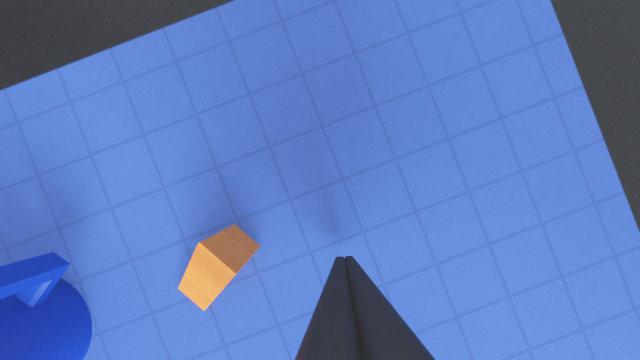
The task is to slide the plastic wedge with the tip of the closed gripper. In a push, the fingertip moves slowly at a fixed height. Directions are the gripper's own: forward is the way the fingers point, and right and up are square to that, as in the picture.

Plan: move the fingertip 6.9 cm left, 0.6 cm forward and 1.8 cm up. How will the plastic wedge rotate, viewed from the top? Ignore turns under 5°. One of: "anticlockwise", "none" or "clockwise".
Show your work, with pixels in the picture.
The push goes from (344, 261) to (229, 233).
In the picture, it goes mostly left.
The center of mass is at (218, 265).
The push's line passes above the center of mass.
Pushing left, above the center of mass, turns it counterclockwise.
Answer: anticlockwise

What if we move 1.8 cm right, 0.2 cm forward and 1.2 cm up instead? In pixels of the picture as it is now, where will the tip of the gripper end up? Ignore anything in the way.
(373, 242)

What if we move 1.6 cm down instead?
(344, 283)
